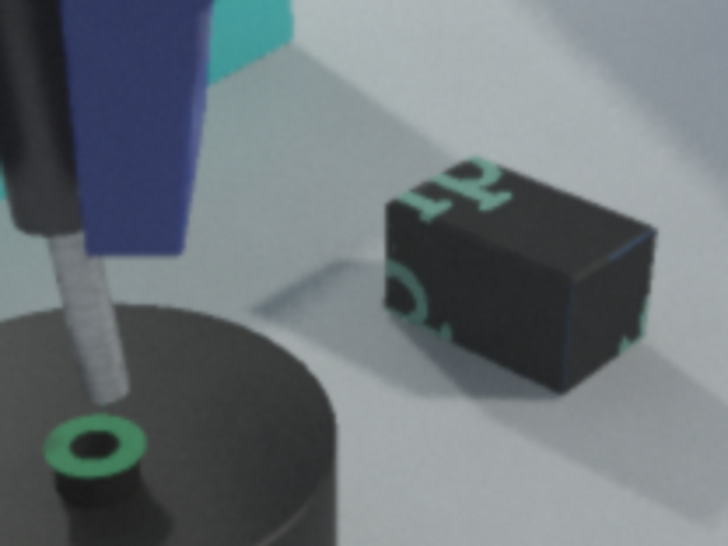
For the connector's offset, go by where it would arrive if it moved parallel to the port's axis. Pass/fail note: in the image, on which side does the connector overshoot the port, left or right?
Right
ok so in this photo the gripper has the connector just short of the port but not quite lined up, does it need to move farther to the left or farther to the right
farther to the left
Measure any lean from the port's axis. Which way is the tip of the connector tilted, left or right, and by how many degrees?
Right, 6 degrees
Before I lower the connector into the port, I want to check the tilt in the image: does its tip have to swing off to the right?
No
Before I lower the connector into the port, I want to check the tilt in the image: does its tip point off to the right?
Yes
